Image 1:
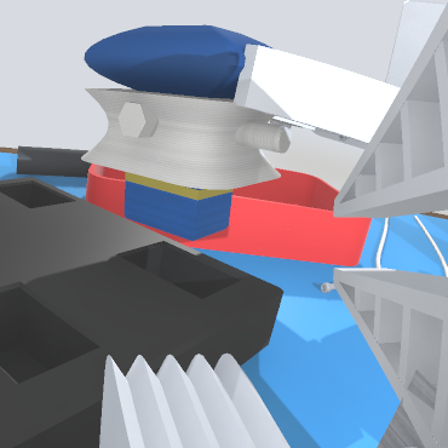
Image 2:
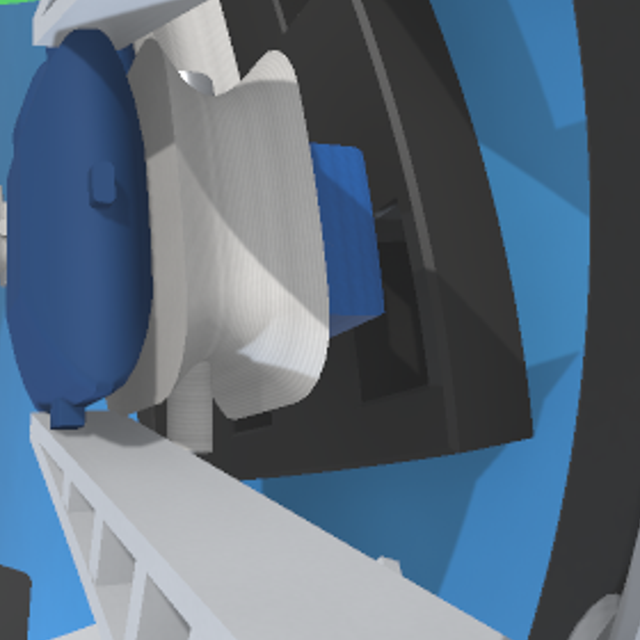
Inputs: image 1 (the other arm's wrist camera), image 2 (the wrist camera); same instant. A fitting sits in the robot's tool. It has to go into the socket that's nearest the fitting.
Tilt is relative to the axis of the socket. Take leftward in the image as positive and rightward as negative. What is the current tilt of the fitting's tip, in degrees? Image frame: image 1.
-5.0°
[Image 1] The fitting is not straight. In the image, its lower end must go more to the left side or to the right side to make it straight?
left
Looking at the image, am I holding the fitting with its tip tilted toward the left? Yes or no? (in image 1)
No
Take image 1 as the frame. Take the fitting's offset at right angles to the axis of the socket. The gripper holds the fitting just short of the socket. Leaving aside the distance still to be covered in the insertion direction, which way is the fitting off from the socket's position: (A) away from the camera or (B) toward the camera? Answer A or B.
A
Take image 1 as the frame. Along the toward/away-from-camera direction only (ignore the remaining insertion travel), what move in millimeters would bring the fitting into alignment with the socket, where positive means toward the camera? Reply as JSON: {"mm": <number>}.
{"mm": 11.4}
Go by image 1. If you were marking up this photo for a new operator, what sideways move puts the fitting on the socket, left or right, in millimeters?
Right, 4.0 mm
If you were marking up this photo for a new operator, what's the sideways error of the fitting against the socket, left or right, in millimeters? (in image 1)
Left, 4.0 mm
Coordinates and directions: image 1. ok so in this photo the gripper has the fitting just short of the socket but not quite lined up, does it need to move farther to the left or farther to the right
farther to the right
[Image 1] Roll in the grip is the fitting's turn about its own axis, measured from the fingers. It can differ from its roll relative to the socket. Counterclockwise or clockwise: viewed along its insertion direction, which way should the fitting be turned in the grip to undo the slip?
It should be turned clockwise in the grip.
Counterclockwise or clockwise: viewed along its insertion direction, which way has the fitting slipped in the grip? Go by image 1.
It has slipped counterclockwise in the grip.
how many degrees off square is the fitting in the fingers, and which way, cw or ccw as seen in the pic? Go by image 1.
19.3° ccw
